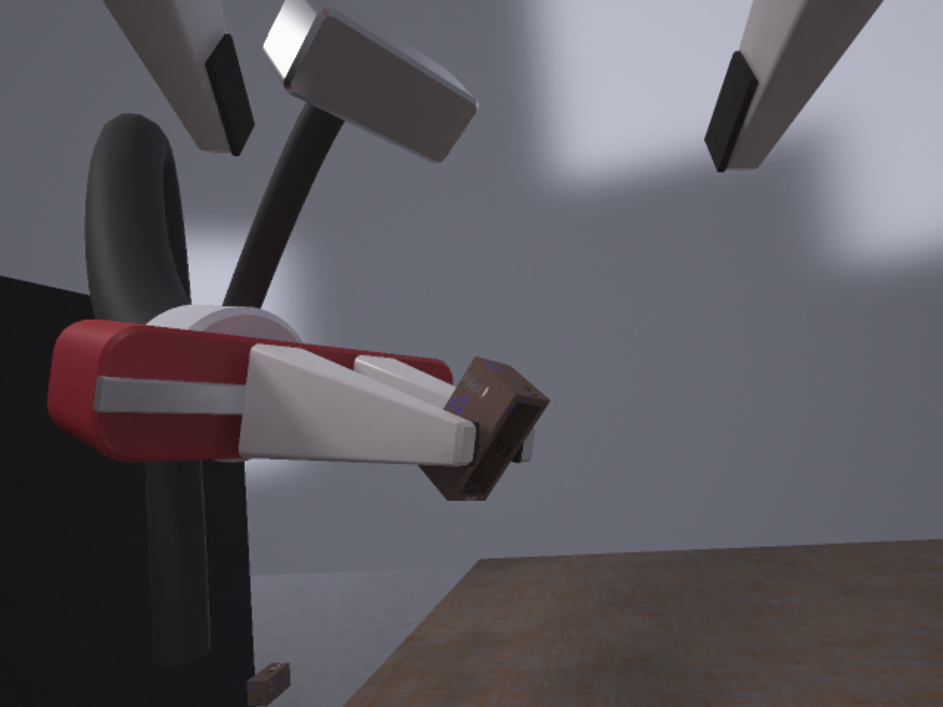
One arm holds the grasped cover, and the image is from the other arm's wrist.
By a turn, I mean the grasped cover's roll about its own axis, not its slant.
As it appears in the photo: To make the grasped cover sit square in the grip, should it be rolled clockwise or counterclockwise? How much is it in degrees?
Counterclockwise, 6 degrees

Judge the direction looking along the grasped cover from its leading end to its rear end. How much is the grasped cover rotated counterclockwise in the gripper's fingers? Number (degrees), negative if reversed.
-6
